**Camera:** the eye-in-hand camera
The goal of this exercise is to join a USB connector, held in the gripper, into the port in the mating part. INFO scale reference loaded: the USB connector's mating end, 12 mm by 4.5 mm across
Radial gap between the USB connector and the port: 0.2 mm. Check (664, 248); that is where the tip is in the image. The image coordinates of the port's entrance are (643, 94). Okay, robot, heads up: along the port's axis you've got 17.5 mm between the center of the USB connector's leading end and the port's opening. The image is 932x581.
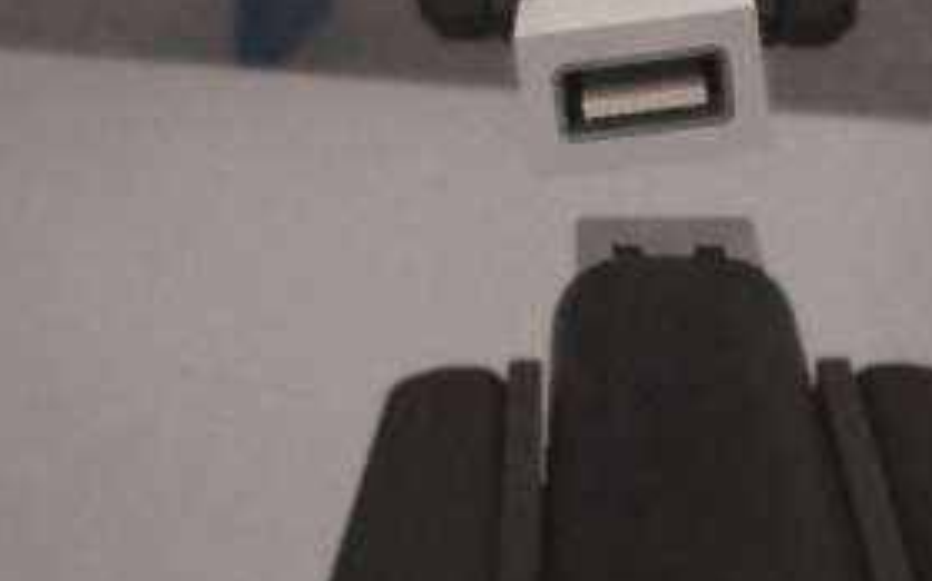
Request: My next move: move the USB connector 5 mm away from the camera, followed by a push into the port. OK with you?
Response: Not yet. That move goes the wrong way. Roll the USB connector 8° counterclockwise, as seen from its back end. Shift the USB connector 5 mm towards the camera. Then push it straight in.
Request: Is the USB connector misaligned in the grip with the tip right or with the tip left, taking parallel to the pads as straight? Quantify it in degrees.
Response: Right, 1°
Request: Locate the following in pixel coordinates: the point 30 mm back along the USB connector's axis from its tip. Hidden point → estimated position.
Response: (691, 492)
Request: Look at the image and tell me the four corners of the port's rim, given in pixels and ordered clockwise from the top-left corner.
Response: (559, 72), (719, 52), (727, 115), (567, 135)
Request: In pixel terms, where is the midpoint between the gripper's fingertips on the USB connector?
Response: (677, 406)
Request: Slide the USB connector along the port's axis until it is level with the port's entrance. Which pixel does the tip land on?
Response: (653, 162)
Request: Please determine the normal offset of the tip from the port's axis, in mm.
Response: 5 mm
